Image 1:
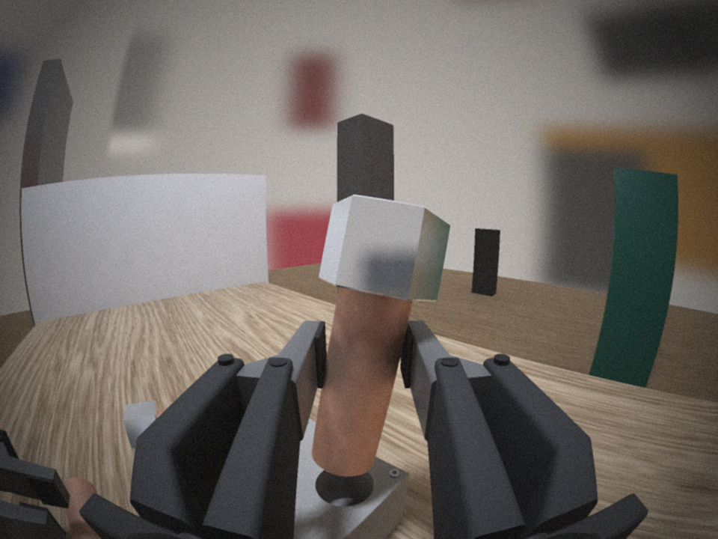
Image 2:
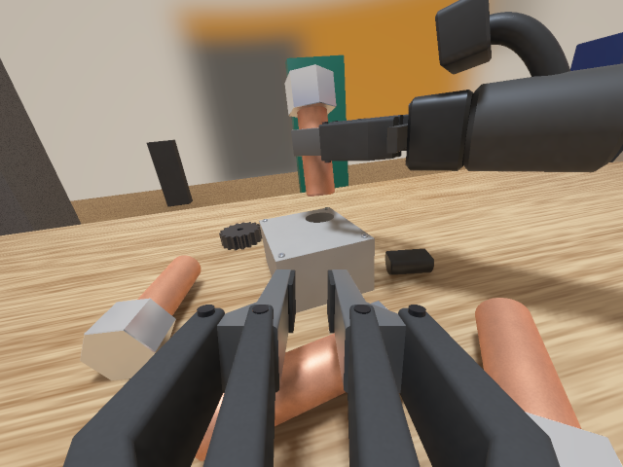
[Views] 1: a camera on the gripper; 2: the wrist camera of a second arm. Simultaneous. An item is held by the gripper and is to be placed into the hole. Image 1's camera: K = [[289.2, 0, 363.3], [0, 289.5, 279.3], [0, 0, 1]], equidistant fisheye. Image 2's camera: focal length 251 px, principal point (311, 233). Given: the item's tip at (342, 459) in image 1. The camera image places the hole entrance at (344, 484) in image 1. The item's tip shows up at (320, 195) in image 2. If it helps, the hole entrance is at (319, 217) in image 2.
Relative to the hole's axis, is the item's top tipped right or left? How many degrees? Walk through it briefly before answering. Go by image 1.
Bottom at (342, 459)
50 mm back along its center line: (364, 353)
If it were straight, that would be at (336, 358)
The difference has a component of 28.1 px right
At about 2.81 px/mm, that's 28.1 / 2.81 = 10.0 mm
Its top leans asin(10.0 / 50) = 12° that way, so its bottom points left
Answer: Right, 12°
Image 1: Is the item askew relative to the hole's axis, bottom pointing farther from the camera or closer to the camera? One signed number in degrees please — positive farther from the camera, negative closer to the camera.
-8
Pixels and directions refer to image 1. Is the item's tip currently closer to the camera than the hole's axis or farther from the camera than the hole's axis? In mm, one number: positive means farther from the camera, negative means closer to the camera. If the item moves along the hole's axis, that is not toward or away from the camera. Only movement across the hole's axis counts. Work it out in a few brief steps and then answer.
Image 1: bottom at (342, 459), hole at (344, 484)
Image 2: bottom at (320, 195), hole at (319, 217)
Let g be the gap along the axis, d the offset away from image 1's camera, and s the offset to the right in image 1
s ≈ -0.3 mm
In image 1 it looks 11.2 mm out along the axis: 0.62 g + 0.78 d = 11.2
In image 2 it looks 20.4 mm out along the axis: 0.94 g + 0.16 d + 0.3 s = 20.4
Solving: g = 22.4 mm, d = -3.4 mm
Answer: -3.4
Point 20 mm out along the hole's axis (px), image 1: (342, 457)
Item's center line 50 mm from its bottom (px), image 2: (314, 139)
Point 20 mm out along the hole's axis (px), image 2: (317, 197)
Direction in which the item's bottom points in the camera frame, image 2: [0.11, 0.98, 0.16]
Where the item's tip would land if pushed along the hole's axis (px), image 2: (322, 217)
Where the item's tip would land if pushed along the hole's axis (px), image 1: (344, 489)
